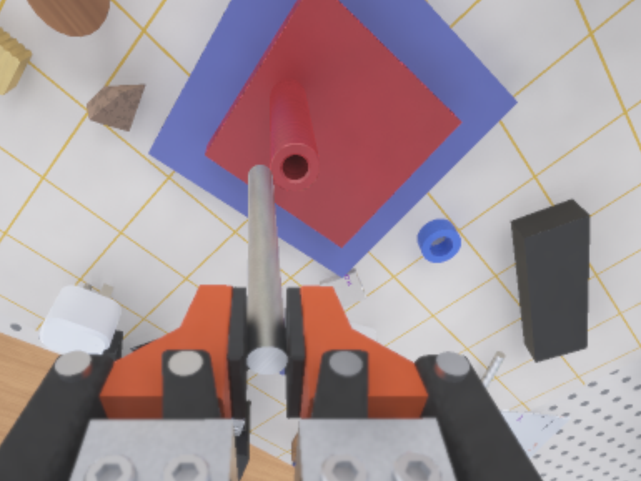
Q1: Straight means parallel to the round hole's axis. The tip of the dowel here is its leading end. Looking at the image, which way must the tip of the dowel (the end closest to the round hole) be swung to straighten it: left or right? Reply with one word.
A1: right
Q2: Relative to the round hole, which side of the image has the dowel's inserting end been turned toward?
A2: Left
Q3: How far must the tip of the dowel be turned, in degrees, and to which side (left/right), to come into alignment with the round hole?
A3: 2 degrees, right
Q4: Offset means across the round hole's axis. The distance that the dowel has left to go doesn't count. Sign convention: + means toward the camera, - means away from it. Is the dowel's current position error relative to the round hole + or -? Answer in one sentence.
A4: The error is +.
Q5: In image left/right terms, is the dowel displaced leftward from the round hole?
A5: Yes
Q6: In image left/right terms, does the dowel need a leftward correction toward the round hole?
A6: No
